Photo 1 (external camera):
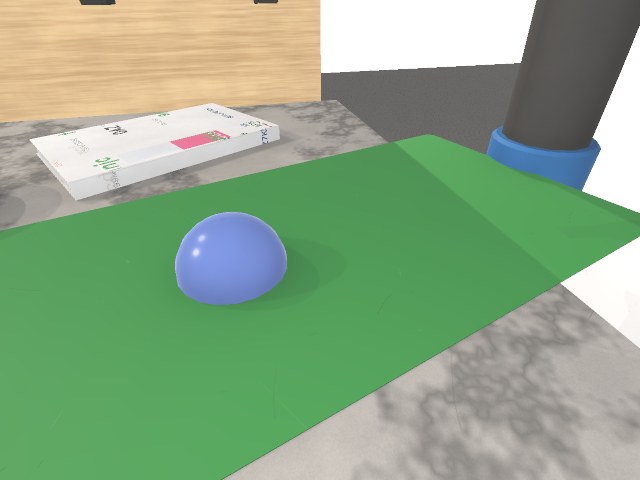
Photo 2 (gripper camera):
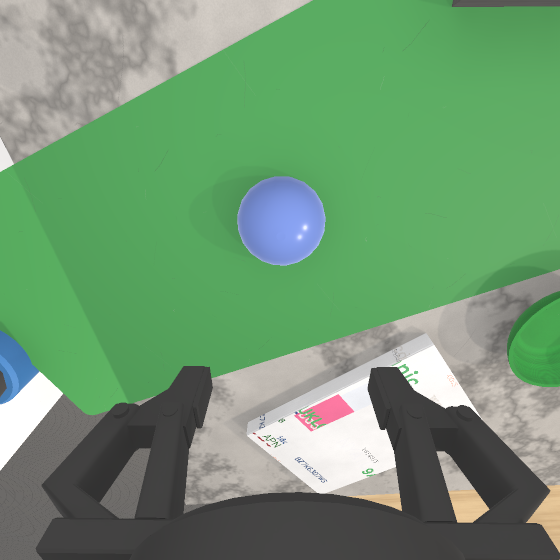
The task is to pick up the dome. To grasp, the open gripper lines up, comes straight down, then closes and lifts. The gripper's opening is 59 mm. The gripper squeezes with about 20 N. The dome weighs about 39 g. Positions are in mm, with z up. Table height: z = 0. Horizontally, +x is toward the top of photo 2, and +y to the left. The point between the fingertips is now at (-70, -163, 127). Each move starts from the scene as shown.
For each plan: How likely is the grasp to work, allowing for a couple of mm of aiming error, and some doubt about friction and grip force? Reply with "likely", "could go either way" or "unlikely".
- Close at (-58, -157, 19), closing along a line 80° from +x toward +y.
unlikely
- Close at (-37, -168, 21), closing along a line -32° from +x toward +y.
unlikely
